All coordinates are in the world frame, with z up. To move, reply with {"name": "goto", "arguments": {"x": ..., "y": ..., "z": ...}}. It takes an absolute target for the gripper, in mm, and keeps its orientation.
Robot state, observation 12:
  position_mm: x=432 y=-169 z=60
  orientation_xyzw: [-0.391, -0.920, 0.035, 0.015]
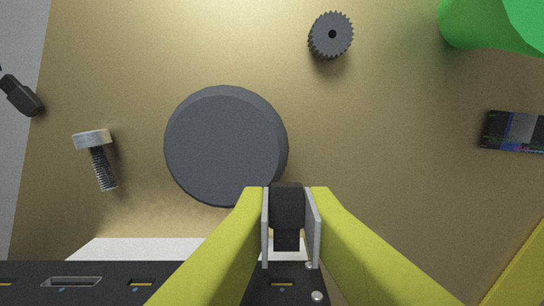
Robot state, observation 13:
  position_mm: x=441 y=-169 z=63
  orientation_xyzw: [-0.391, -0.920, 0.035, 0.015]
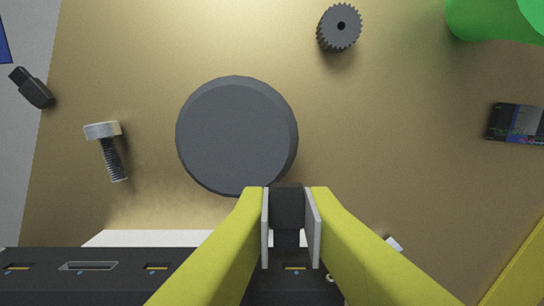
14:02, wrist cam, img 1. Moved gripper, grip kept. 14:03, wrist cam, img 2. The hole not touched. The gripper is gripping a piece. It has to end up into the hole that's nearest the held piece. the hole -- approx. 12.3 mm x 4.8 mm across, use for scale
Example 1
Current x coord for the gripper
441
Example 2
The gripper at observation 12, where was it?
x=432 y=-169 z=60
